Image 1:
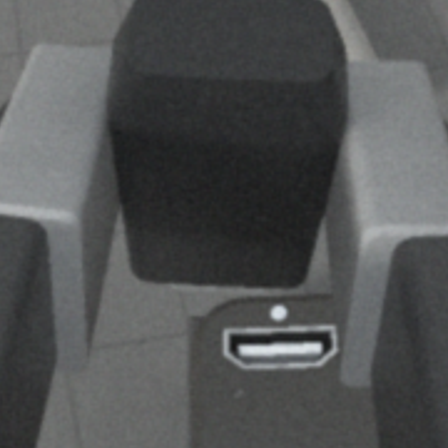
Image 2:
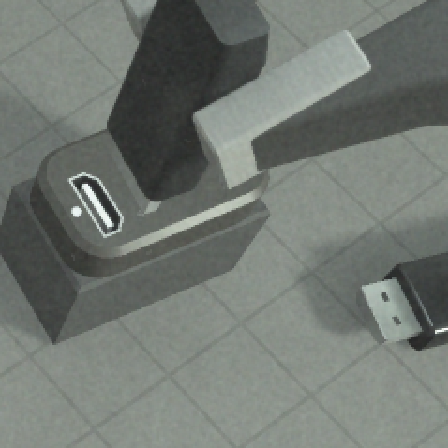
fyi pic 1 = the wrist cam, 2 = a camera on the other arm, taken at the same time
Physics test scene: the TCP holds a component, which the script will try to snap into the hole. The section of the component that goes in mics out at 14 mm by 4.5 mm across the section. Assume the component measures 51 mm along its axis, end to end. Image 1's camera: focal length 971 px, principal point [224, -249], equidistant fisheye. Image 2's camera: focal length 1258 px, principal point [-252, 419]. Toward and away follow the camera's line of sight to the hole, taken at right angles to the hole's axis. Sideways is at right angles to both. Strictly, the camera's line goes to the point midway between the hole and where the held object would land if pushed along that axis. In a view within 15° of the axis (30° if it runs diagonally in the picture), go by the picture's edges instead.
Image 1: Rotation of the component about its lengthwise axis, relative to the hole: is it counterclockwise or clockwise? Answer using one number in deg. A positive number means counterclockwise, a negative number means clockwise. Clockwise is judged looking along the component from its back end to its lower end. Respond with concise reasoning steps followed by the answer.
Across its lower end, its midline runs from [159, 271] to [277, 277]
Matched to the hole, that would run from [159, 275] to [277, 273]
So it's rolled about 4° clockwise
Answer: -4
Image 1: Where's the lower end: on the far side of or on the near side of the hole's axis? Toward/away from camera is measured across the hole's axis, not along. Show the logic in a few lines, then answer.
Image 1: lower end at [218, 275], hole at [280, 347]
Image 2: lower end at [137, 181], hole at [98, 203]
Let g be the gap along the axis, d the offset away from image 1's camera, and s the offset to the right in image 1
s ≈ -9.2 mm
In image 1 it looks 7.0 mm out along the axis: 0.3 g + 0.95 d + 0.1 s = 7.0
In image 2 it looks 6.3 mm out along the axis: 0.56 g - 0.53 d + 0.64 s = 6.3
Solving: g = 22.8 mm, d = 1.1 mm
Answer: far side
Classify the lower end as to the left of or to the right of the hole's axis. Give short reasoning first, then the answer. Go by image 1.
Lower end at [218, 275], hole at [280, 347]
Gap along the axis ≈ 22.9 mm
Pushed straight in, it lands at [215, 332]
Its miss has a component of 66.8 px left
Scale that way ≈ 7.29 px/mm
Offset = 66.8 / 7.29 = 9.2 mm
Answer: left
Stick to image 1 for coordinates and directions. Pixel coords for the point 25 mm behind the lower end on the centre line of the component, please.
[223, 183]
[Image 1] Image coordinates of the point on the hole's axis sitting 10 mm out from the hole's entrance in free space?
[286, 326]
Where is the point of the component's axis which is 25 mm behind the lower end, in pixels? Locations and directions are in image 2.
[175, 102]
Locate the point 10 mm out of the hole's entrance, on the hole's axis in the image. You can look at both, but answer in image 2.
[109, 177]
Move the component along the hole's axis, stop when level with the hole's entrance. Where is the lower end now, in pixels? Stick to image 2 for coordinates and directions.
[108, 241]
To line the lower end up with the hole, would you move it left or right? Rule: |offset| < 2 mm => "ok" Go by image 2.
left
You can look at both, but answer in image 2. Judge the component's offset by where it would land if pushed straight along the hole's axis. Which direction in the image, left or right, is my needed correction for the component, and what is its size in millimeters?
Left, 5.2 mm
